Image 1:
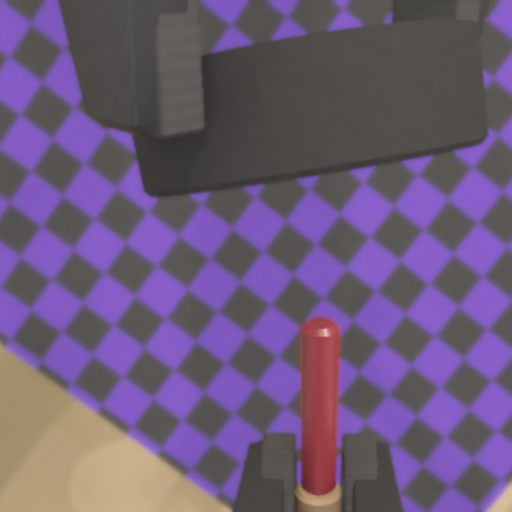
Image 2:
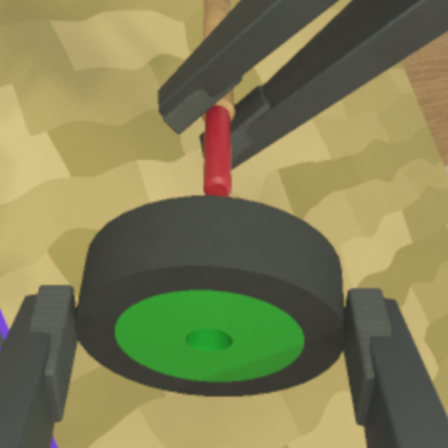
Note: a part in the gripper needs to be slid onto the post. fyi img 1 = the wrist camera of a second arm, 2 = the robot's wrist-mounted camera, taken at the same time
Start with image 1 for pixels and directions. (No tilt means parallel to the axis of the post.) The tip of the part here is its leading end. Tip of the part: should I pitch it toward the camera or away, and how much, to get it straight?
Away, 12.2°

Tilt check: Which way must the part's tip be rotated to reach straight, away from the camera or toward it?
The tip must be rotated 12.2° away from the camera.

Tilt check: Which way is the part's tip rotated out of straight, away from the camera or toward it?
The tip is rotated 12.2° toward the camera.

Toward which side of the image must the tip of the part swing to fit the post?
Left

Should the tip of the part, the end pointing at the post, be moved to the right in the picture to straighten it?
No

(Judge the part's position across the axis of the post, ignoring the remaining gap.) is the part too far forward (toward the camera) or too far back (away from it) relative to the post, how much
too far back, 1.7 mm

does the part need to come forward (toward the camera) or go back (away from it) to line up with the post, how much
forward, 1.7 mm

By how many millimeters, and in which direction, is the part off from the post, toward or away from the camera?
1.7 mm away from the camera

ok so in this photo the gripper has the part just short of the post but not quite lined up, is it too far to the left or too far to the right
too far to the left

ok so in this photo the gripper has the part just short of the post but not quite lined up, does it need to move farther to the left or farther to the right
farther to the right

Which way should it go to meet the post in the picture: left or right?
Right
